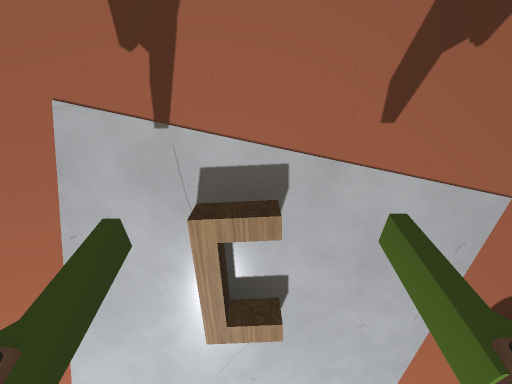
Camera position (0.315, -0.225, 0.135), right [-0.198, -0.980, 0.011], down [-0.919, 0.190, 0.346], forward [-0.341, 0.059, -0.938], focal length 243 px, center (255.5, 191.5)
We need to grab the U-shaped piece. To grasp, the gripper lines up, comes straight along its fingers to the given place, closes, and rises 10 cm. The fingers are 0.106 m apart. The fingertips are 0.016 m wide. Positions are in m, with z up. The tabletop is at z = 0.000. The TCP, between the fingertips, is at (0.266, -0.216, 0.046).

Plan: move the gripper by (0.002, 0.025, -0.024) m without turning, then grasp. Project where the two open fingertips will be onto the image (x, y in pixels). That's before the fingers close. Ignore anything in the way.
(101, 214) and (310, 210)

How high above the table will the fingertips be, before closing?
0.022 m

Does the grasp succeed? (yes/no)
no

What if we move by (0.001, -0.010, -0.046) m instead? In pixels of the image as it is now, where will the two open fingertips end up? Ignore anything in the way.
(180, 189) and (361, 186)

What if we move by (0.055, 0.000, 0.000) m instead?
(64, 93) and (380, 88)
